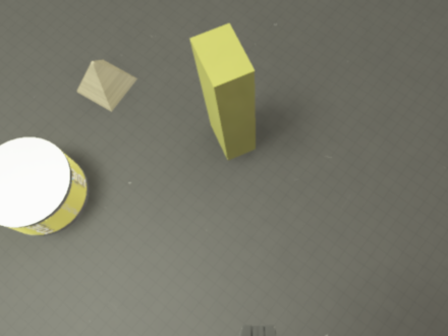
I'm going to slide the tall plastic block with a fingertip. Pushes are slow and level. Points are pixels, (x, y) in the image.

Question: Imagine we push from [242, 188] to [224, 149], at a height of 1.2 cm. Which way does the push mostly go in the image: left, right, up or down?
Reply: up

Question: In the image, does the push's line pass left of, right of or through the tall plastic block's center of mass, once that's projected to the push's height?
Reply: Left of it

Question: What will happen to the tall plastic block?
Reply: It slides, and turns clockwise by about 20° (seen from above).
